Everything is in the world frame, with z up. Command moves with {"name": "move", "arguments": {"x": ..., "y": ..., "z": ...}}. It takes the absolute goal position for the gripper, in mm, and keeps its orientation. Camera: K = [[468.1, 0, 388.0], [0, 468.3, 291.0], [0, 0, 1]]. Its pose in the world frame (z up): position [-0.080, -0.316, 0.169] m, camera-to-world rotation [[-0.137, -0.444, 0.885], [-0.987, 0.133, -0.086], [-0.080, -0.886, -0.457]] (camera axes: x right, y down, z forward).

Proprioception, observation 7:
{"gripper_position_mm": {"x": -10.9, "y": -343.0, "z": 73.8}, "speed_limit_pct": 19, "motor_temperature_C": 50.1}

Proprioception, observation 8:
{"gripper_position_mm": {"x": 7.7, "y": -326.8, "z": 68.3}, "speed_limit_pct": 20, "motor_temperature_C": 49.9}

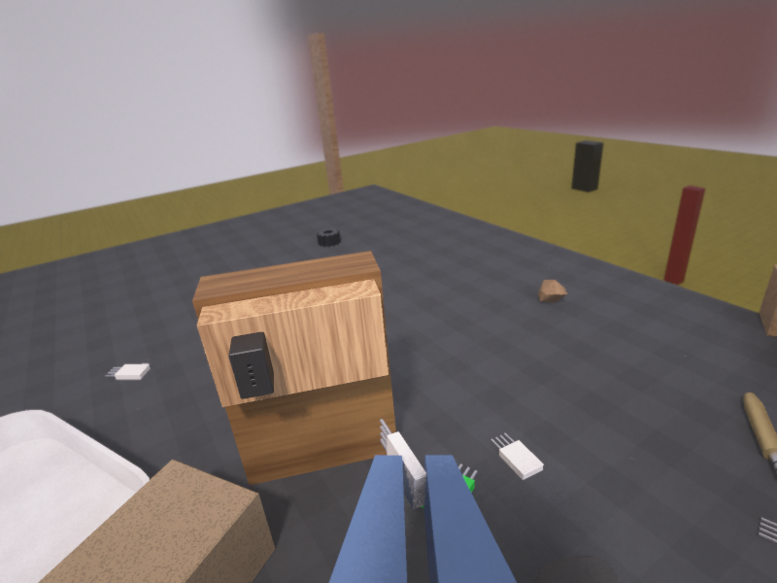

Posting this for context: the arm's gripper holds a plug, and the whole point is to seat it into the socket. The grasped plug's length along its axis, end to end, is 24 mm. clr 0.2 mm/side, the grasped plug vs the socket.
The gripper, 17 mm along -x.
{"name": "move", "arguments": {"x": -9.3, "y": -326.8, "z": 68.3}}
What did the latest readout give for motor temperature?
49.9 C
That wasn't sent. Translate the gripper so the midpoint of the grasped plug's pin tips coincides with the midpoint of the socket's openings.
{"name": "move", "arguments": {"x": 35.9, "y": -286.9, "z": 74.8}}
